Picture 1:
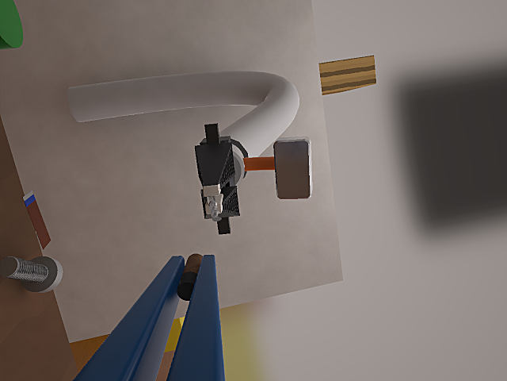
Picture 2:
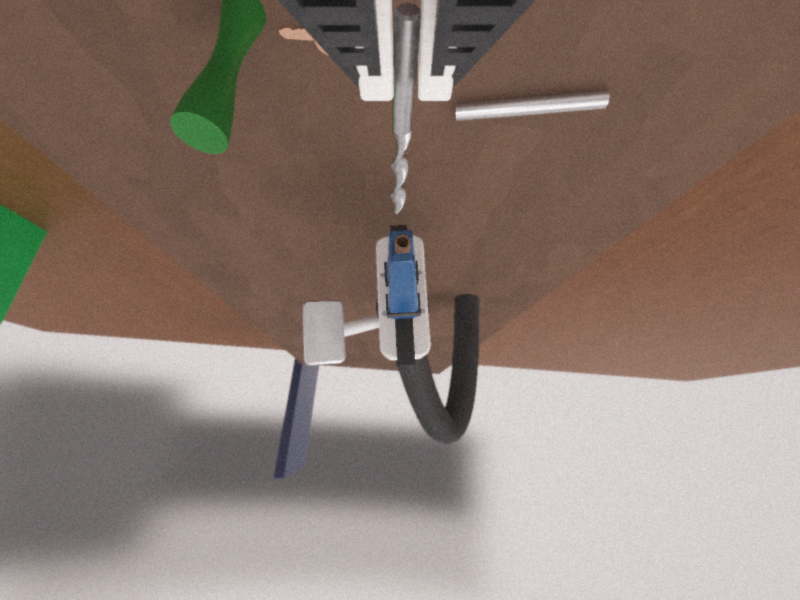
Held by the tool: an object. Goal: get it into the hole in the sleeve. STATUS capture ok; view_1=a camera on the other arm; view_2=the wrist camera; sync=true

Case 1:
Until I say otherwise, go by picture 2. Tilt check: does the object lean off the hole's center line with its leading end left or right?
Left
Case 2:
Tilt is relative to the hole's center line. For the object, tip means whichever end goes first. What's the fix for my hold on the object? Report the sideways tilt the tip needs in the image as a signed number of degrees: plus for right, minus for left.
3°
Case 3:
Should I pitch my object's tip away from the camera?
Yes.
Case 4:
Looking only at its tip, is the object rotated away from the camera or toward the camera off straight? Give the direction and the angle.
Toward the camera, 10°
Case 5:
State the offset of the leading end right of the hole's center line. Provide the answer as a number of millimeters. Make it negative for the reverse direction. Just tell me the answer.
-1.9
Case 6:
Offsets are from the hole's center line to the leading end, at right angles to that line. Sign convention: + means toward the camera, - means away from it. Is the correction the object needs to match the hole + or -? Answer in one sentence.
The correction is -.
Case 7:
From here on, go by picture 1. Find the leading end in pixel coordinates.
(217, 219)
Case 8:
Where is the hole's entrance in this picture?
(196, 261)
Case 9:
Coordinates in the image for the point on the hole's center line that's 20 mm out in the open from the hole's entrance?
(201, 242)
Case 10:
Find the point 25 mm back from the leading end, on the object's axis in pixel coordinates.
(213, 208)
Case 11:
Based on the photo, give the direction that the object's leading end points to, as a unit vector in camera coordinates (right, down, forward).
[0.19, 0.21, -0.96]
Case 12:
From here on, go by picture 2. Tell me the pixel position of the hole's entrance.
(402, 241)
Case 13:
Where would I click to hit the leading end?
(397, 207)
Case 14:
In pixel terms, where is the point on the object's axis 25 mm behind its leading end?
(400, 155)
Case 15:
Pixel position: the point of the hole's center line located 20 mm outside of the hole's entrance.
(402, 225)
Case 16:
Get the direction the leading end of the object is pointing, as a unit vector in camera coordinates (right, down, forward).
[-0.04, 0.37, 0.93]
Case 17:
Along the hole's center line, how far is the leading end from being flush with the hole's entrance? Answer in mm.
47.9 mm
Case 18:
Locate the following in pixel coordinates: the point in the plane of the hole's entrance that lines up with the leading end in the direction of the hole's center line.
(399, 252)
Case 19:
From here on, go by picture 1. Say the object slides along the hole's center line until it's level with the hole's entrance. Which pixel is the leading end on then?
(208, 256)
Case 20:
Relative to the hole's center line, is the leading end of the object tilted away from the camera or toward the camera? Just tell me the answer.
Toward
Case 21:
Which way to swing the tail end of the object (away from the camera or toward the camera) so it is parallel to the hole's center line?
Toward
